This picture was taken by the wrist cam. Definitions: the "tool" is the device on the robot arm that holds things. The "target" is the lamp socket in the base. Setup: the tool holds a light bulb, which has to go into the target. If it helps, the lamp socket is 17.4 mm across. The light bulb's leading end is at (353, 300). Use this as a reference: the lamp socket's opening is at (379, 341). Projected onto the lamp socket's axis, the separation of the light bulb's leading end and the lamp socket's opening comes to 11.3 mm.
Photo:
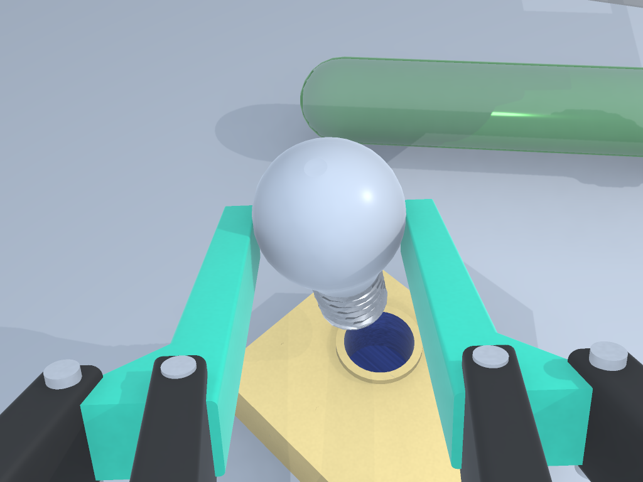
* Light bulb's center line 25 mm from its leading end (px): (337, 244)
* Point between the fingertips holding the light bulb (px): (329, 229)
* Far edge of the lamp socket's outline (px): (379, 311)
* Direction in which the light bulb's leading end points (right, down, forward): [0.17, 0.54, 0.83]
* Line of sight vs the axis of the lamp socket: 31°
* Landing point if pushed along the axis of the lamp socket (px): (353, 324)
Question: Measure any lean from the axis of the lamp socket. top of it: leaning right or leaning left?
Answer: left
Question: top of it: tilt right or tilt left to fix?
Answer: right
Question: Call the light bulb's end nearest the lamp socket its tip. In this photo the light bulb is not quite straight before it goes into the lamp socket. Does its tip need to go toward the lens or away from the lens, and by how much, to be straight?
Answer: Toward the lens, 6°
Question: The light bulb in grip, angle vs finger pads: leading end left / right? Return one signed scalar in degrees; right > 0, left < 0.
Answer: 8
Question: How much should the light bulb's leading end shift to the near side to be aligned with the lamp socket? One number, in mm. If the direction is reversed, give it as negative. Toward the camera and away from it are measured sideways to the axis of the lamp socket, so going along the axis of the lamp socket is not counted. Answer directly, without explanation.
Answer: 4.4
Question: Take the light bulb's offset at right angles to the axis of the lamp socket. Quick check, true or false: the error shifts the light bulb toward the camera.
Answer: False
